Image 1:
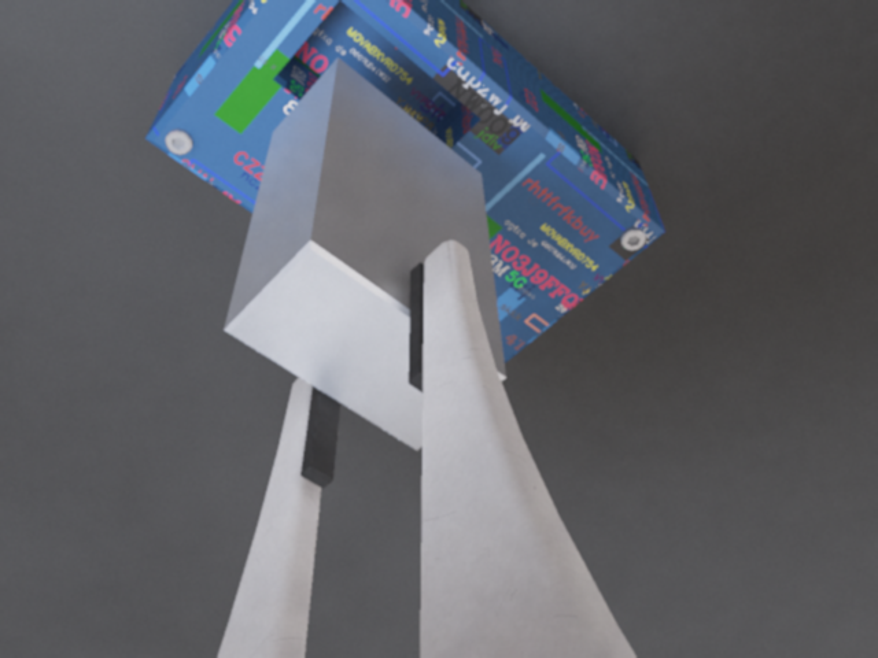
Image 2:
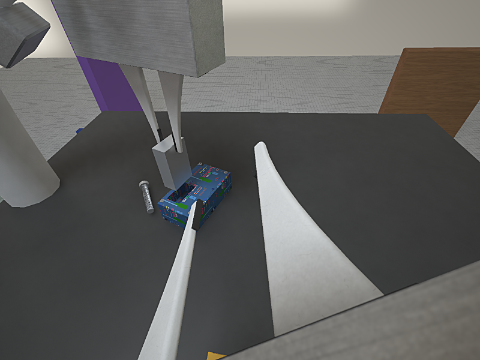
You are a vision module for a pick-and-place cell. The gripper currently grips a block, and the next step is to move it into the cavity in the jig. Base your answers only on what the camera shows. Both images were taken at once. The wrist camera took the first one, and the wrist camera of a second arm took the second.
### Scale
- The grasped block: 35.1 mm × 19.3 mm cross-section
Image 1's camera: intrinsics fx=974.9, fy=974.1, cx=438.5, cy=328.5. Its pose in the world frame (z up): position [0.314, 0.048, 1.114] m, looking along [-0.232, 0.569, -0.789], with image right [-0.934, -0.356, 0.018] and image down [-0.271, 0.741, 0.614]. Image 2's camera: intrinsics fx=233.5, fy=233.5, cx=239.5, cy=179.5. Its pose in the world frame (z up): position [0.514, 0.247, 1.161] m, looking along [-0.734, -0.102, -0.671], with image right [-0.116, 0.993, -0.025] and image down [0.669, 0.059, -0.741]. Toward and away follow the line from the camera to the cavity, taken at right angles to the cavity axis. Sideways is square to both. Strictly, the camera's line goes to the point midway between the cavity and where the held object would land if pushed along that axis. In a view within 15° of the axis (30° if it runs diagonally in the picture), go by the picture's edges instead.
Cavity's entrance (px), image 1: (378, 99)
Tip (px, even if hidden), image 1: (379, 151)
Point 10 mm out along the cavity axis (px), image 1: (376, 121)
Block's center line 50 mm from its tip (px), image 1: (370, 307)
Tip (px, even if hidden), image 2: (178, 180)
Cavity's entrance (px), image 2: (181, 192)
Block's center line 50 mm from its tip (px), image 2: (170, 150)
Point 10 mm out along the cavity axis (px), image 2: (180, 187)
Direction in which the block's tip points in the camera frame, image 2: [0.03, 0.74, 0.67]
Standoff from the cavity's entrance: 21 mm
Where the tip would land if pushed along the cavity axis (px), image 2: (181, 191)
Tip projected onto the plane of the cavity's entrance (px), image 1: (382, 102)
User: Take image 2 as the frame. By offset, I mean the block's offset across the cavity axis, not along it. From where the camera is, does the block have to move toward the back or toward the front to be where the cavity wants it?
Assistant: front
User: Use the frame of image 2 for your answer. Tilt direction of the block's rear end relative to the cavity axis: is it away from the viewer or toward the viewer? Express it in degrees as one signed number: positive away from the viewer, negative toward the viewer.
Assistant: 0
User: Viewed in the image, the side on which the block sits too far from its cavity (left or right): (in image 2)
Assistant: Right
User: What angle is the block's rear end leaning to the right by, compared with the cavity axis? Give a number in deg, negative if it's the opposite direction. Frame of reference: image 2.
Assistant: 0
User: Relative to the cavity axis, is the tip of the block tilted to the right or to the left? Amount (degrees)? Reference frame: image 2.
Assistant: 0°
